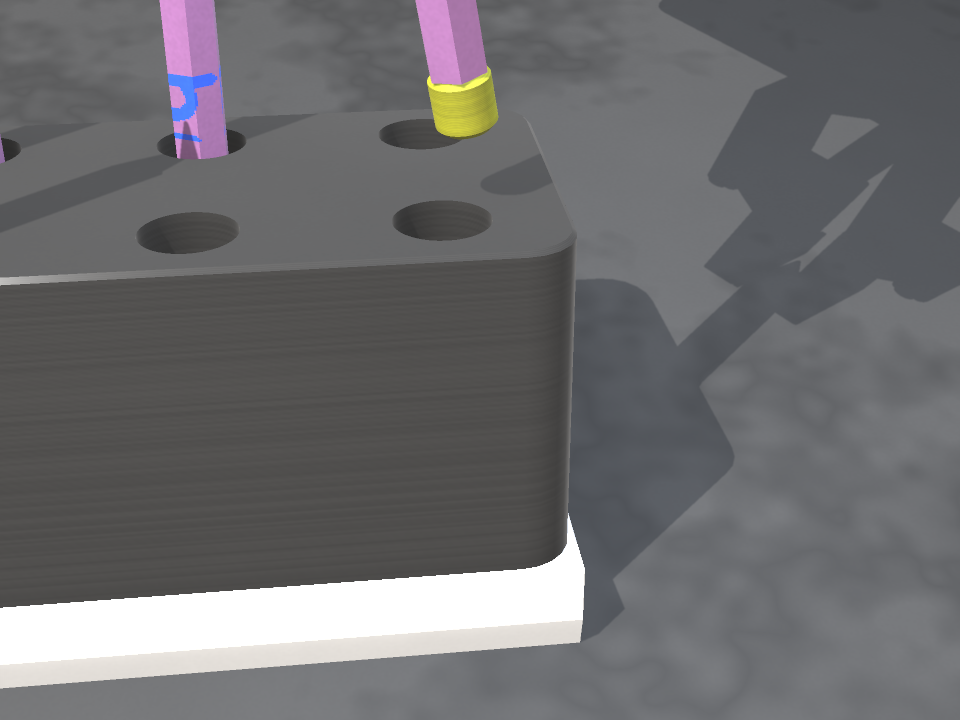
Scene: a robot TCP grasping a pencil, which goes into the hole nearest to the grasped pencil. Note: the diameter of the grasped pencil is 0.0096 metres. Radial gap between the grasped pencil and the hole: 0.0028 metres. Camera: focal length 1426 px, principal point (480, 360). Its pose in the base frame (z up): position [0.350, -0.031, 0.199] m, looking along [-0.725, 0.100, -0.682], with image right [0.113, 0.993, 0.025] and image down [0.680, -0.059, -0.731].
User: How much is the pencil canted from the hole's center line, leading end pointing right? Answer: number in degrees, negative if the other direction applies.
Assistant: 9
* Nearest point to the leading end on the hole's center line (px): (441, 143)
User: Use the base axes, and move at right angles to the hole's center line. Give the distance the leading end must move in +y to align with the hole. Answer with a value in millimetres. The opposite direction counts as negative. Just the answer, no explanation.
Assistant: -4.7
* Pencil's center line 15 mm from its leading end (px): (451, 35)
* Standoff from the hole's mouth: 12.2 mm
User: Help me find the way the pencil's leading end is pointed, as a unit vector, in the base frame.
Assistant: [0.12, 0.17, -0.98]
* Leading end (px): (467, 126)
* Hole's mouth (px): (442, 219)
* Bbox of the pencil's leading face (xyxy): [443, 114, 492, 139]
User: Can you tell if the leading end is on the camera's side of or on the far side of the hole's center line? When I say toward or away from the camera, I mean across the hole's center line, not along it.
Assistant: Far side
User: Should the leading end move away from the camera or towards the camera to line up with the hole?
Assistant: Towards
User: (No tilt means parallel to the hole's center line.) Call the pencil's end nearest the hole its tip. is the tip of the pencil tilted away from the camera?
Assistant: yes
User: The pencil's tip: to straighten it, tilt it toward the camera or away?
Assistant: Toward, by 8°.
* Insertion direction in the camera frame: [0.00, 0.87, 0.49]
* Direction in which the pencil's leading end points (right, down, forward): [0.15, 0.79, 0.60]
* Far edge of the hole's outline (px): (442, 200)
